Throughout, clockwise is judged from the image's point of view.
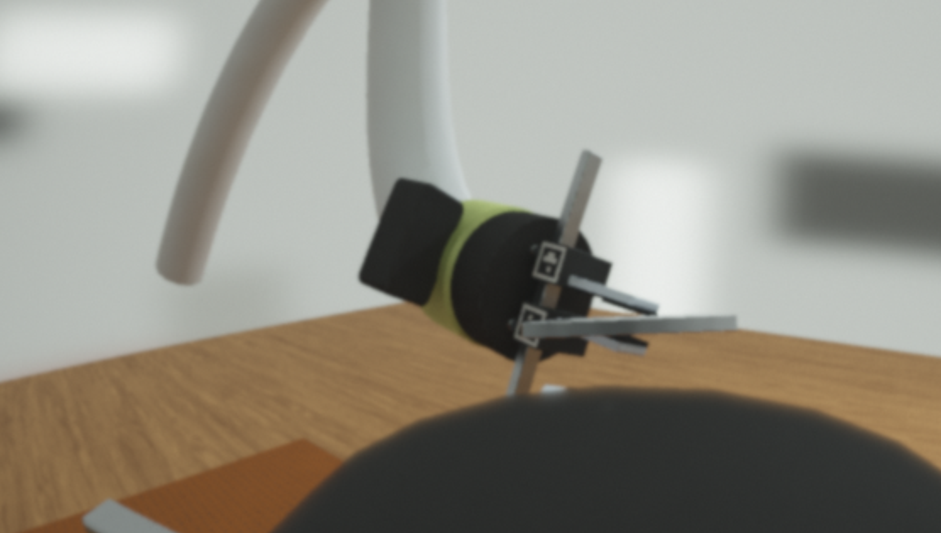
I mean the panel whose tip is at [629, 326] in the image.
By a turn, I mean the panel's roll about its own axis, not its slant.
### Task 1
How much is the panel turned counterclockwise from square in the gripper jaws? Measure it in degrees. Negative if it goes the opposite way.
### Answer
20
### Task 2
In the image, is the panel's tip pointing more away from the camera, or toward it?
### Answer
toward
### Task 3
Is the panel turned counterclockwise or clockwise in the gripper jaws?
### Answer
counterclockwise
